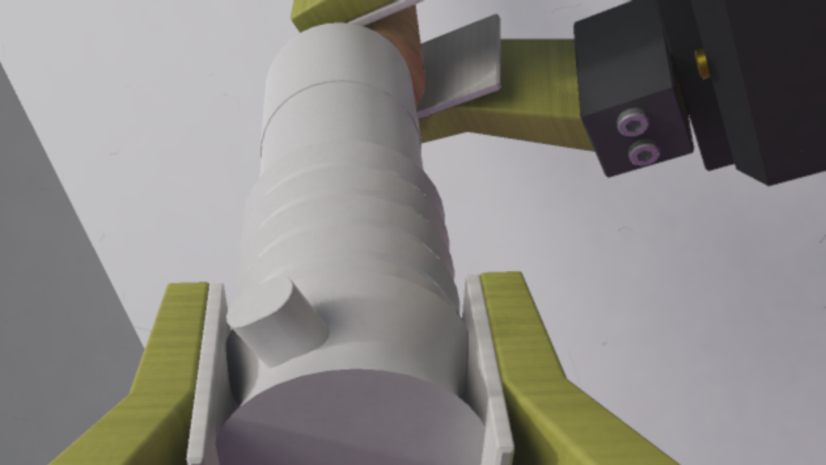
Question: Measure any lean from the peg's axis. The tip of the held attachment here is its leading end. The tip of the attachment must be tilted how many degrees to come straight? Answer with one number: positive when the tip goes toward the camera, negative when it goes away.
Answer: +8°
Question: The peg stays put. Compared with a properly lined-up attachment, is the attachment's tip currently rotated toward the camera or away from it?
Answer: The tip is rotated 8° away from the camera.
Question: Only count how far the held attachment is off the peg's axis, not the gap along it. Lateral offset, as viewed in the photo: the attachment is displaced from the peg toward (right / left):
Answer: Left
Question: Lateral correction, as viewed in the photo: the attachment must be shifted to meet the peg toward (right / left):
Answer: Right
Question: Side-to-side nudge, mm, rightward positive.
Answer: 5.4 mm
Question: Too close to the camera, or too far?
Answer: Too close.
